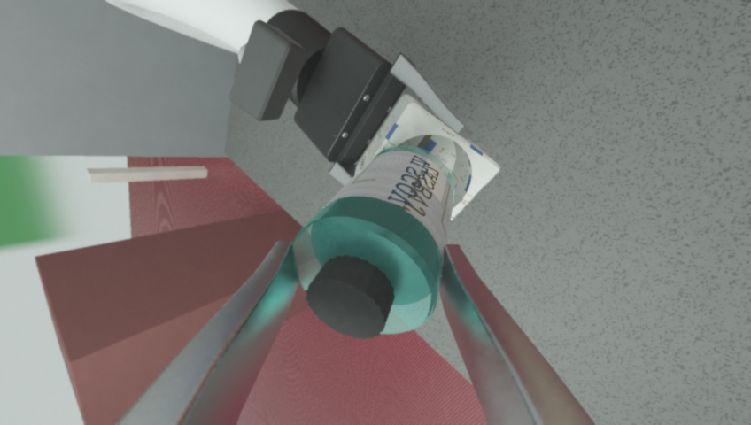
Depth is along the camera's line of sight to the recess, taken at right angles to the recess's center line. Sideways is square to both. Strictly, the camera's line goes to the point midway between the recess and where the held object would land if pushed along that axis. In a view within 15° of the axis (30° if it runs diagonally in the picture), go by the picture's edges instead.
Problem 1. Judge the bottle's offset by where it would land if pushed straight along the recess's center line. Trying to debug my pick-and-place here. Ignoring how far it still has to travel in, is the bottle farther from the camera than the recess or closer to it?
Closer

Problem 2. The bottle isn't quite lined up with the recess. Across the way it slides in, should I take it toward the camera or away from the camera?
away

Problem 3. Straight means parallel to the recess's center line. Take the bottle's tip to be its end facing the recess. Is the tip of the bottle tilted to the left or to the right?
The tip is tilted to the right.

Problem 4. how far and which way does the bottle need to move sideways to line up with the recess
13.4 mm right
